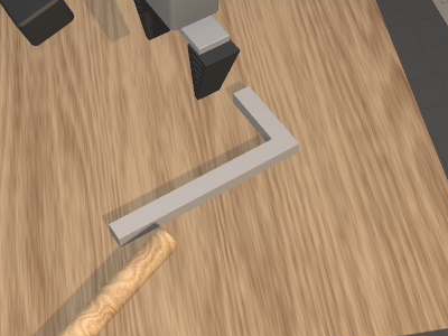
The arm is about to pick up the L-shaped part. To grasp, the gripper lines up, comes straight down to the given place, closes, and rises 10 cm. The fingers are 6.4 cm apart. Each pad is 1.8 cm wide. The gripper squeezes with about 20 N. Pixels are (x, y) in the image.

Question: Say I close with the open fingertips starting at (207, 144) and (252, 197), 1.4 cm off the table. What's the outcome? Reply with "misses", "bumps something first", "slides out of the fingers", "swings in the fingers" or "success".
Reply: misses
